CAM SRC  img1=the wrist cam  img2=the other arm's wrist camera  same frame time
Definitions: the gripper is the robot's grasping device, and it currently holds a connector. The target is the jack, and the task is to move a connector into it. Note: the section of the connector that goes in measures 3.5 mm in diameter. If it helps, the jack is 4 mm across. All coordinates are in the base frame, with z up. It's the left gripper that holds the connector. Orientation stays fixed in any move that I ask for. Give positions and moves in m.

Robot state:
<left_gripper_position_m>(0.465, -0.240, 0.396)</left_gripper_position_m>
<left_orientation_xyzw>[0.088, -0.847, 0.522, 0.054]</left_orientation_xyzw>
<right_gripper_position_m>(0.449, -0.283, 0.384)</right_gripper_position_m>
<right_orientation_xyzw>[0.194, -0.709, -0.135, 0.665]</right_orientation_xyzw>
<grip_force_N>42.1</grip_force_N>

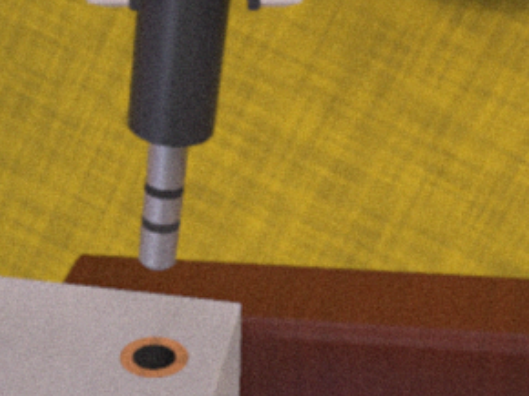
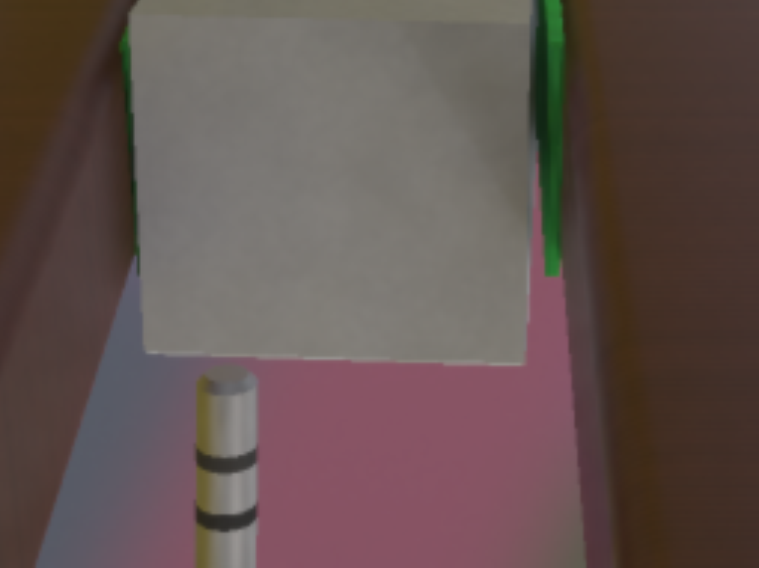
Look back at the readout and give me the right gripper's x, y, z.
(0.449, -0.283, 0.384)
